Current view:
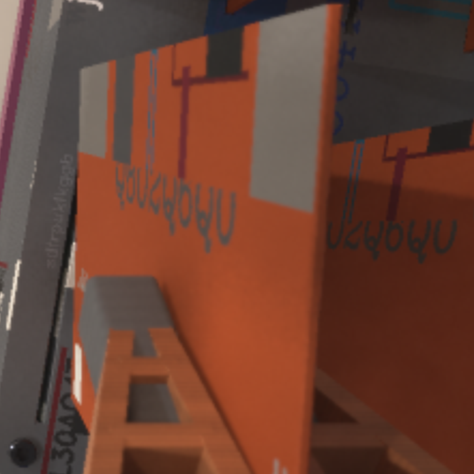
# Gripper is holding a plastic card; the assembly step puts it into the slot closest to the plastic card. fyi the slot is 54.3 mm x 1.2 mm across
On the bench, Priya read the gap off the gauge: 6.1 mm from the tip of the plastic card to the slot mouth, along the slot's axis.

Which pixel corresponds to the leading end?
(78, 237)

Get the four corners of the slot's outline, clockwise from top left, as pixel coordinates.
(87, 112), (94, 114), (44, 416), (37, 415)

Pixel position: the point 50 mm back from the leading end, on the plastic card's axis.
(160, 304)

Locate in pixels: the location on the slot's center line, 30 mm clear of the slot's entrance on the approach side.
(111, 274)

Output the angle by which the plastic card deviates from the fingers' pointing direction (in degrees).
29 degrees

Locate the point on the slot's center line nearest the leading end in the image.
(73, 266)

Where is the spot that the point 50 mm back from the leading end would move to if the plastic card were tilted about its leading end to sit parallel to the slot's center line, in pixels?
(181, 242)

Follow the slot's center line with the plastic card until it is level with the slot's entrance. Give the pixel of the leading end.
(70, 237)

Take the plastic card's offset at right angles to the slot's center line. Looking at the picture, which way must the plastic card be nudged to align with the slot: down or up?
Down

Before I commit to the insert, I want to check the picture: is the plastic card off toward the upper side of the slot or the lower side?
It's off toward the upper side in the picture.

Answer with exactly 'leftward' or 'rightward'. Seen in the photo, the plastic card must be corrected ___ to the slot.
leftward

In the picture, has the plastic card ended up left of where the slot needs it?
No

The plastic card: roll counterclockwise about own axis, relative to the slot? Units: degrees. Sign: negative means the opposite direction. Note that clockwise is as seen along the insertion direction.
9

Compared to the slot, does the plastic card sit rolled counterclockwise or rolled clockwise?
Counterclockwise

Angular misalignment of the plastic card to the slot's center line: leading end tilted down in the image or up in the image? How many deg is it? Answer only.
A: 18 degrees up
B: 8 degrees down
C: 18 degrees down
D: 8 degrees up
D

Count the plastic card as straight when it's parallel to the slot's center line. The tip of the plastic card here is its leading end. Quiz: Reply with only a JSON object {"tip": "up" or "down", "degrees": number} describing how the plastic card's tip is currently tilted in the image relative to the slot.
{"tip": "up", "degrees": 8}

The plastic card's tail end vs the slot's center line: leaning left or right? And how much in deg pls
Left, 2 degrees

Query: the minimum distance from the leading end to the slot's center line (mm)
5 mm
